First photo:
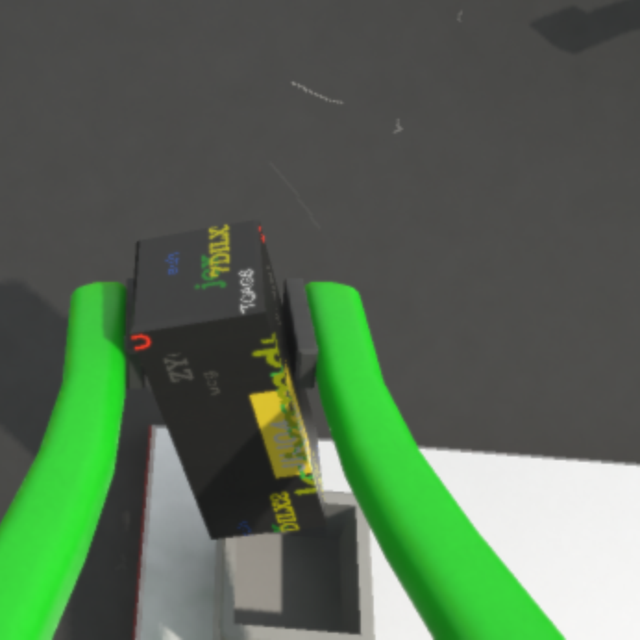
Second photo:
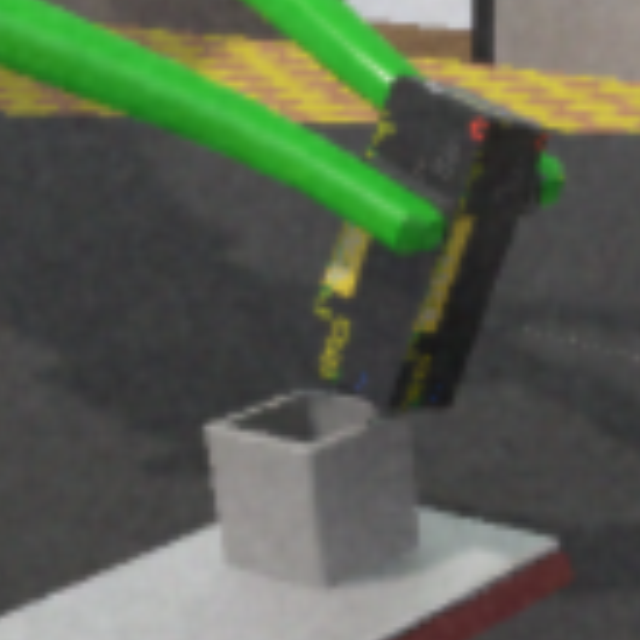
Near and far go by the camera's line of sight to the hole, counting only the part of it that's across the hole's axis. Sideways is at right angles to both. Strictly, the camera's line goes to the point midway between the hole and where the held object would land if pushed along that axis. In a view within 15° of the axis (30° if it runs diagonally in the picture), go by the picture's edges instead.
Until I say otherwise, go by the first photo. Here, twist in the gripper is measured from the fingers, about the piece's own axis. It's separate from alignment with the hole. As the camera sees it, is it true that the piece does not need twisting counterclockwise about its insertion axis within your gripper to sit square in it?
No

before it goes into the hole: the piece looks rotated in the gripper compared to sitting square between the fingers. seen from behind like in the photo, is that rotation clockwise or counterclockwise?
clockwise

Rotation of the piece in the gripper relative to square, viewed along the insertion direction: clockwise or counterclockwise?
Clockwise

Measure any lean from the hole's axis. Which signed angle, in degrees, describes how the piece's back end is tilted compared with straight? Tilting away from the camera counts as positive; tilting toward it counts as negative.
+11°

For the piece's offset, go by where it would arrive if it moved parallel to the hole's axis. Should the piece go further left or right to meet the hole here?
right

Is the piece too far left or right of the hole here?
left

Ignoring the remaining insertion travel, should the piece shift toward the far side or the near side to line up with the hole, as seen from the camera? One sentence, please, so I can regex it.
It should shift toward the near side.

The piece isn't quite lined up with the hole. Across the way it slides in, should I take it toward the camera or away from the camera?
toward

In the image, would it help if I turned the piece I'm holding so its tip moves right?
No

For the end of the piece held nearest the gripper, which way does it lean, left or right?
left

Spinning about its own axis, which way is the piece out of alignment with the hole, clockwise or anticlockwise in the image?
It's out anticlockwise.

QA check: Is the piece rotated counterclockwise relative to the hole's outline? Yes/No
Yes

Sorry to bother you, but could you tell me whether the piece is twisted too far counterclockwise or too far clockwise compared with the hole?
Counterclockwise
